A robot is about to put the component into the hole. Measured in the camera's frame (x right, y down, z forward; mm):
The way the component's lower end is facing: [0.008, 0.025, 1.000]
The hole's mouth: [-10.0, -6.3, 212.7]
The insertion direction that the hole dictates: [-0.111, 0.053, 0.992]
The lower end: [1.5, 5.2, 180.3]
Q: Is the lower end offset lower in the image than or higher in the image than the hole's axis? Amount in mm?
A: lower, 13.2 mm

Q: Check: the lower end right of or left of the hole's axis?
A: right

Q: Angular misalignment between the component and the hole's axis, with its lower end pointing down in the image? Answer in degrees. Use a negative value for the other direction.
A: -1.6

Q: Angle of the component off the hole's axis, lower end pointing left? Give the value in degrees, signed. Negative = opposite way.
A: -6.8
